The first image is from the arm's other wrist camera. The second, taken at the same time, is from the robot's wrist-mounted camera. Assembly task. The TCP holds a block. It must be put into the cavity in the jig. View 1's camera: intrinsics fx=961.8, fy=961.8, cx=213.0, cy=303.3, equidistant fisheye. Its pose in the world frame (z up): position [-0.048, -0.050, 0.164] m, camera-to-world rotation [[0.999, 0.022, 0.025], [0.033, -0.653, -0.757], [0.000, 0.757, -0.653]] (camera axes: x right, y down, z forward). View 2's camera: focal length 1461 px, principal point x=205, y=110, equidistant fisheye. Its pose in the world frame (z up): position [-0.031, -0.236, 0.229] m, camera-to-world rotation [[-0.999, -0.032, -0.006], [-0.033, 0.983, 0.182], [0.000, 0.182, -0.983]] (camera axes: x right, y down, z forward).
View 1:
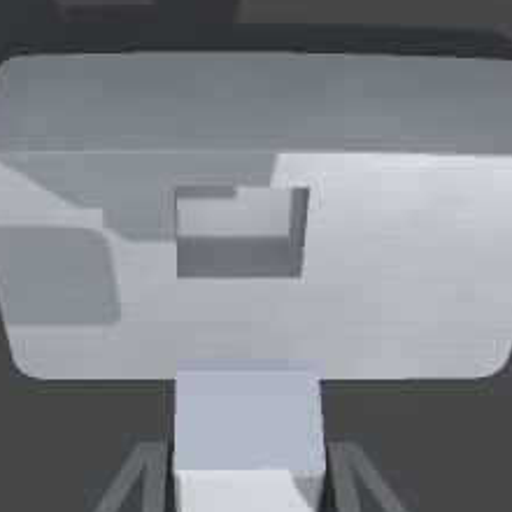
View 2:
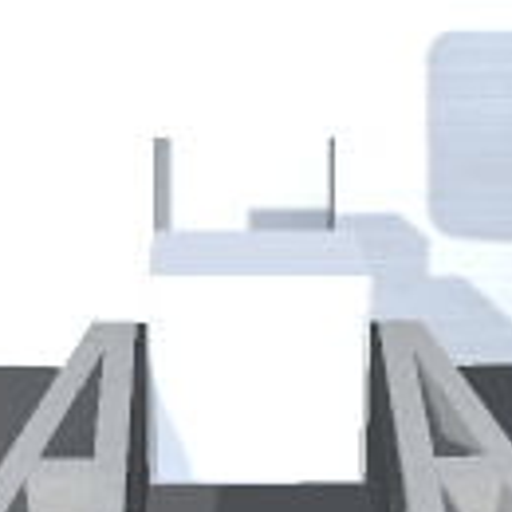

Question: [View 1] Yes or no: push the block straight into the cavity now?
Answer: Yes. It's lined up and straight, so push it straight in.
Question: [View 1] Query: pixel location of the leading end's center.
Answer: x=245, y=405
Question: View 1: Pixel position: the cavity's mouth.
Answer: x=240, y=234
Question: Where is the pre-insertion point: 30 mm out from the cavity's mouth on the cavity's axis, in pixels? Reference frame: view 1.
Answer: x=243, y=357
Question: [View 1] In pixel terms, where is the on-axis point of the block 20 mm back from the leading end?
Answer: x=247, y=510
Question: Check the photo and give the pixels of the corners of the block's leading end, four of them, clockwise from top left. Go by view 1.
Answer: x=182, y=368, x=311, y=368, x=302, y=438, x=185, y=438
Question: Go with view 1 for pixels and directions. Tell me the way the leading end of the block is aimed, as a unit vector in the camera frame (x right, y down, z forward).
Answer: [0.00, -0.76, 0.65]
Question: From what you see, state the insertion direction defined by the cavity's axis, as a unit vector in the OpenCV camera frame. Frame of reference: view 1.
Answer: [0.00, -0.76, 0.65]
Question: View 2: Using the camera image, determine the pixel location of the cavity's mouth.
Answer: x=243, y=226
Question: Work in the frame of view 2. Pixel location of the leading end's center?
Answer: x=252, y=322
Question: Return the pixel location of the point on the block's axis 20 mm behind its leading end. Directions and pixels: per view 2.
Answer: x=258, y=386
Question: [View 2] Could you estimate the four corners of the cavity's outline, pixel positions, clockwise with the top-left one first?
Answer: x=152, y=138, x=335, y=137, x=331, y=311, x=154, y=312
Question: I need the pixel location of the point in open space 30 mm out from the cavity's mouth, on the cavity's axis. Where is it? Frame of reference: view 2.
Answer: x=250, y=291
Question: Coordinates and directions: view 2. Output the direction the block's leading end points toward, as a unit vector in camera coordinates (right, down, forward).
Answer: [0.00, -0.18, 0.98]
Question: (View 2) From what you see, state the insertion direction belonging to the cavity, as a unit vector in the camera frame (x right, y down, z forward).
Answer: [0.00, -0.18, 0.98]
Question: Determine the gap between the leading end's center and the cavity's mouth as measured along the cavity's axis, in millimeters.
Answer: 40.5 mm
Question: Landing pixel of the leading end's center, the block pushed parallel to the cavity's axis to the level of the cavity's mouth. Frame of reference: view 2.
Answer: x=243, y=229
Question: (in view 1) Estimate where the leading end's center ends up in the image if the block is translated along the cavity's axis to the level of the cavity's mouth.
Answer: x=240, y=233
